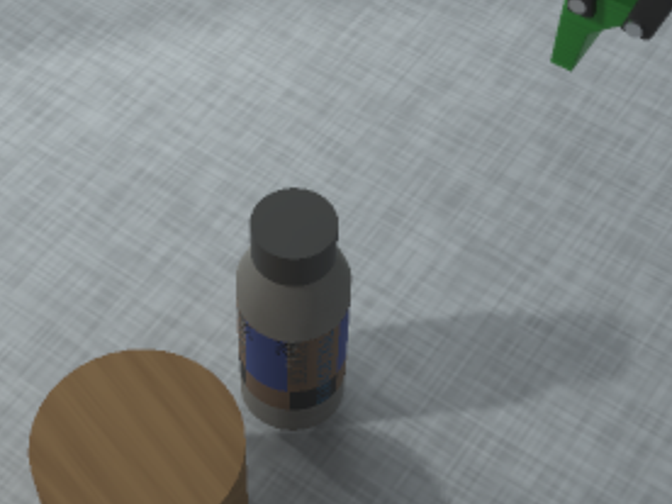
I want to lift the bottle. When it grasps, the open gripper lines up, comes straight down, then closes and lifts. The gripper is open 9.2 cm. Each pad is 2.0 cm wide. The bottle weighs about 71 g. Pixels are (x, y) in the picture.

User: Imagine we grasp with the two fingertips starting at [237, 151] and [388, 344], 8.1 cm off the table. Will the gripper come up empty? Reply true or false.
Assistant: false
